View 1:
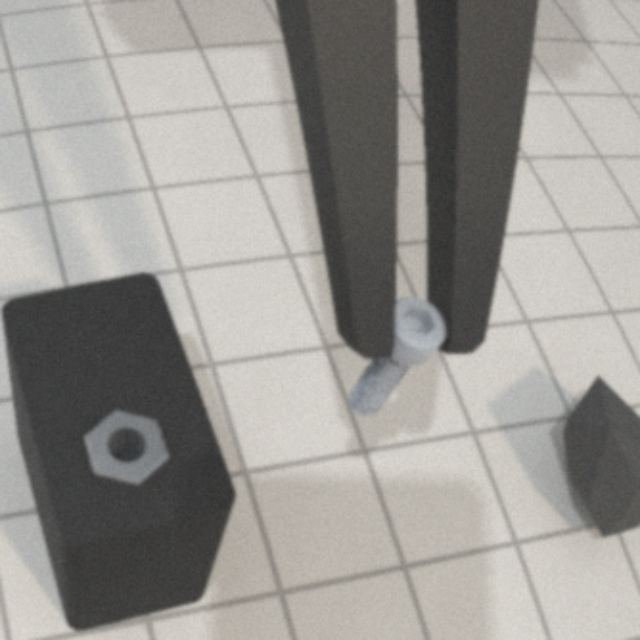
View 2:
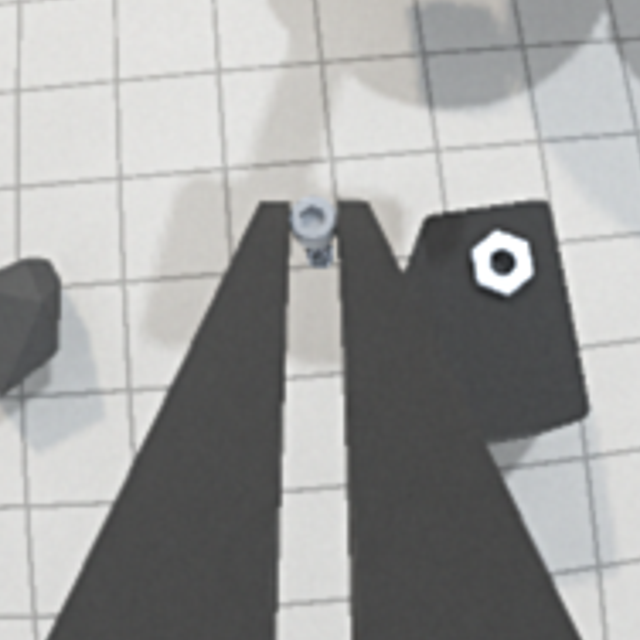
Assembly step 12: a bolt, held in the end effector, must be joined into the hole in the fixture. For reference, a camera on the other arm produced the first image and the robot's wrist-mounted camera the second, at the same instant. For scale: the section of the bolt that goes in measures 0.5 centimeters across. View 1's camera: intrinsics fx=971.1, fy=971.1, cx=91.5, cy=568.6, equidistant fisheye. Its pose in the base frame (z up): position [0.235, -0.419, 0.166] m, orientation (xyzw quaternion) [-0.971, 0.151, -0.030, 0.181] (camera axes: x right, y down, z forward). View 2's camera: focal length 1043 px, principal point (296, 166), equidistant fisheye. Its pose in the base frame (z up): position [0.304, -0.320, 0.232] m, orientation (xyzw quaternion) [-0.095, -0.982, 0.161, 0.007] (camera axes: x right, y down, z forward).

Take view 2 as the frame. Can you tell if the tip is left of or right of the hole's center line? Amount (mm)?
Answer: Left, 34 mm

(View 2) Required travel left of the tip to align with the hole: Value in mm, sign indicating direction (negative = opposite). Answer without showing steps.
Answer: -34

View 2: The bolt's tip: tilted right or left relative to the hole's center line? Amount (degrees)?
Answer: Right, 4°

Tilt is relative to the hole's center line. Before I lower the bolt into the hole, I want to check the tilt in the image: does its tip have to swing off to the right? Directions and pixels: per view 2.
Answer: No

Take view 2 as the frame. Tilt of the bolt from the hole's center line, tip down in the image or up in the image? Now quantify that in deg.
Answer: Down, 3°

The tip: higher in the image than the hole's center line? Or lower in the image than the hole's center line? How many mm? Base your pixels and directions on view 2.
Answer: 0 mm

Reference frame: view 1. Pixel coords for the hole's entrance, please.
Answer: (126, 444)

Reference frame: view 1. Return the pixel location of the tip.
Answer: (364, 402)

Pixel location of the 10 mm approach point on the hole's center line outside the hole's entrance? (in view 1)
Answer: (129, 409)

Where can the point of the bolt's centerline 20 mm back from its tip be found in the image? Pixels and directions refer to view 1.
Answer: (413, 328)

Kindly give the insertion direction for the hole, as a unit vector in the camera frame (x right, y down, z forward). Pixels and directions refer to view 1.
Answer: [0.00, 0.36, 0.93]

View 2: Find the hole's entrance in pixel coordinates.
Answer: (502, 262)

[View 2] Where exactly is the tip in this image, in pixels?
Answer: (320, 256)

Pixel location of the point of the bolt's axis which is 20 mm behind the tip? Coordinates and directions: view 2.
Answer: (313, 221)

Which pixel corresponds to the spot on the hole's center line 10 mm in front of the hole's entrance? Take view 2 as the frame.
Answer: (512, 249)

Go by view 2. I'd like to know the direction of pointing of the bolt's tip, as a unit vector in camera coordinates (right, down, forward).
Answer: [0.08, 0.37, 0.93]

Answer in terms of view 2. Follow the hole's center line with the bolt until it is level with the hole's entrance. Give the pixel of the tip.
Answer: (320, 264)

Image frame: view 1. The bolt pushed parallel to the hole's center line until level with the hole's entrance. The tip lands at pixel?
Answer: (353, 423)

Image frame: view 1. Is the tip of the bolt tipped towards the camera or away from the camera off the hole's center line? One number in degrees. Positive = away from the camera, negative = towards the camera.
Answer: 1
